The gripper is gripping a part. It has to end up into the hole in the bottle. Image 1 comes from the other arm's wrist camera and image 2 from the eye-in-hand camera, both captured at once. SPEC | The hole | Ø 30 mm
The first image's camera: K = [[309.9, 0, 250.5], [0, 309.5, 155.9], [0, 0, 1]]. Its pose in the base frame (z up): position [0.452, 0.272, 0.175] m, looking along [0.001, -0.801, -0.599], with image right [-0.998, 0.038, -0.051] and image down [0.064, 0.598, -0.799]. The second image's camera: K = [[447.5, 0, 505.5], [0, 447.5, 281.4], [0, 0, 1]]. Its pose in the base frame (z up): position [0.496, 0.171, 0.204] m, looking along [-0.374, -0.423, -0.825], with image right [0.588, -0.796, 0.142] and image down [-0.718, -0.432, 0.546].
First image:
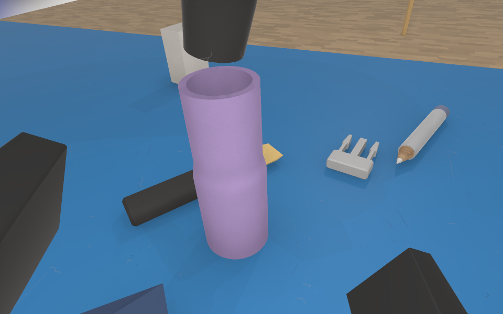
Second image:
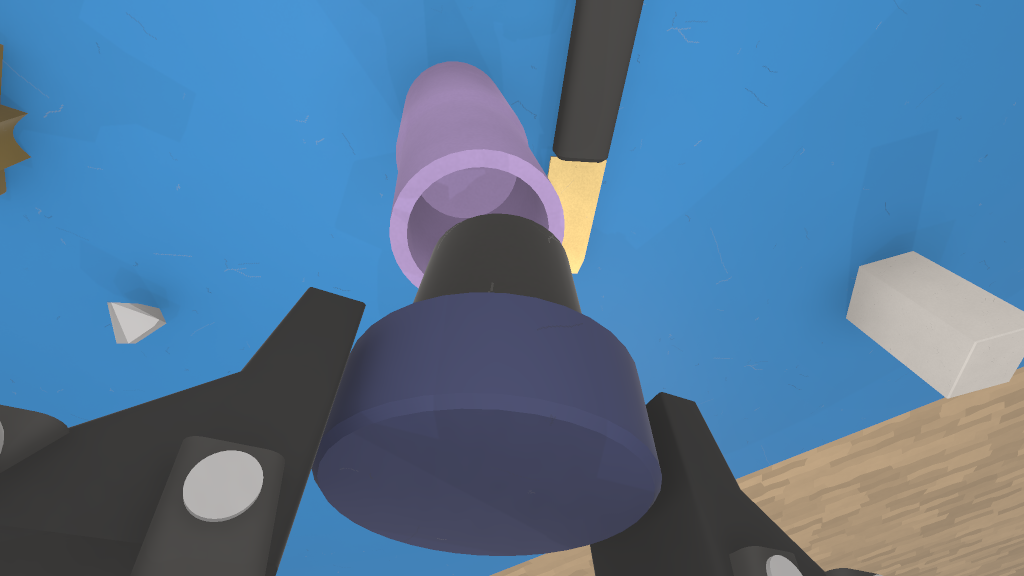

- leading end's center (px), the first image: [214, 50]
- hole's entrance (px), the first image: [219, 81]
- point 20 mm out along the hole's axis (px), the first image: [213, 35]
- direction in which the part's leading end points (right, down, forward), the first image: [-0.17, 0.76, 0.63]
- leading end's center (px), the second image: [499, 272]
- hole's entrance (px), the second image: [479, 236]
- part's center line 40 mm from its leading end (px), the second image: [486, 484]
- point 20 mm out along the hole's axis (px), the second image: [490, 289]
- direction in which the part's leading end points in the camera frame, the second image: [0.03, -0.67, 0.75]
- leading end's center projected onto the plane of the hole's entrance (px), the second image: [491, 239]
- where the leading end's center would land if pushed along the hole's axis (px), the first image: [217, 78]
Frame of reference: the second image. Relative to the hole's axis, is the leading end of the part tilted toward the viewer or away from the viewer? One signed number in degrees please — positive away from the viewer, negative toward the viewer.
-7
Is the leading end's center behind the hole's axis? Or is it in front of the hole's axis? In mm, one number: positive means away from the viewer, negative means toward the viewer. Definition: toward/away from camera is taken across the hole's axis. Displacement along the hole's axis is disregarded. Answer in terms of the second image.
1.4
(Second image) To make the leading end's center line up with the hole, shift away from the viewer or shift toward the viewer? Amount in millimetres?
toward, 1.4 mm
